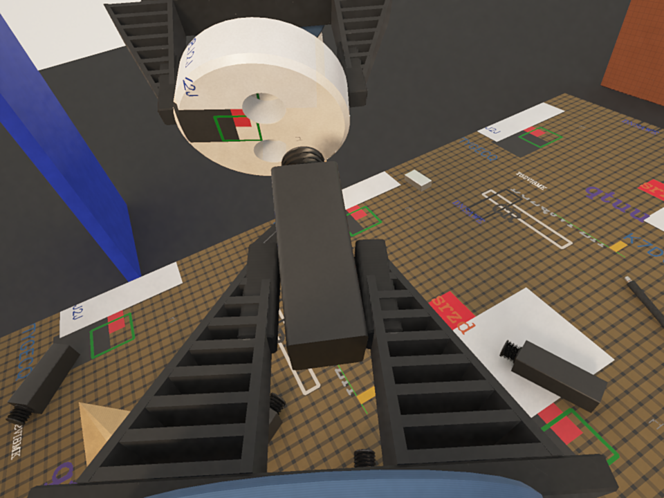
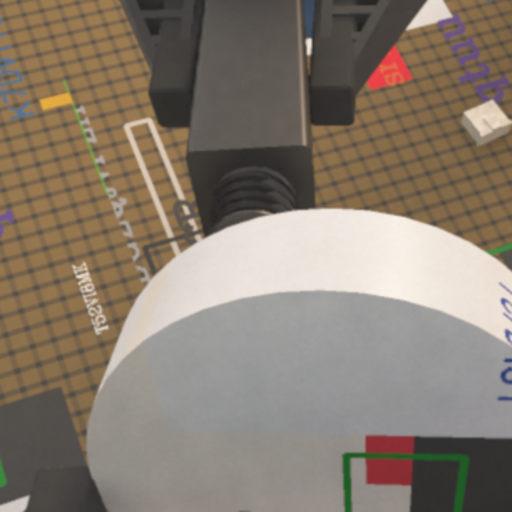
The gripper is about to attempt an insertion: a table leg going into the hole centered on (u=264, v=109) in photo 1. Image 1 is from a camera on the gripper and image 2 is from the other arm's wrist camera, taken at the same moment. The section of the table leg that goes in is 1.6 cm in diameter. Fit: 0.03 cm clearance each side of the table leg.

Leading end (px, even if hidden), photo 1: [302, 162]
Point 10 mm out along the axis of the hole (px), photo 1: [263, 130]
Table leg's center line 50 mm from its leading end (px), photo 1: [318, 282]
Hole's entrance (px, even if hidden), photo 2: [327, 344]
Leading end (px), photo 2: [254, 248]
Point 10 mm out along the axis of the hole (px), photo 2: [332, 303]
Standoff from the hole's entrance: 25.0 mm
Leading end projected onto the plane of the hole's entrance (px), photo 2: [232, 341]
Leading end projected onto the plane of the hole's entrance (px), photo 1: [301, 108]
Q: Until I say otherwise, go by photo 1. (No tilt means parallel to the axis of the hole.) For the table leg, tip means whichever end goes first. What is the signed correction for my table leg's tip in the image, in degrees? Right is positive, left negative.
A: 4.0°
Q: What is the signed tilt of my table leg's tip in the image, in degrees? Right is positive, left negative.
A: -4.0°
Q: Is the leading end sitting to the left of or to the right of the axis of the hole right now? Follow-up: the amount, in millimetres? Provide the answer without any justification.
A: Right, 14.4 mm
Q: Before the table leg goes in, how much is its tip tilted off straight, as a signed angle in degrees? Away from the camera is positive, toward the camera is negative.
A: +12.0°
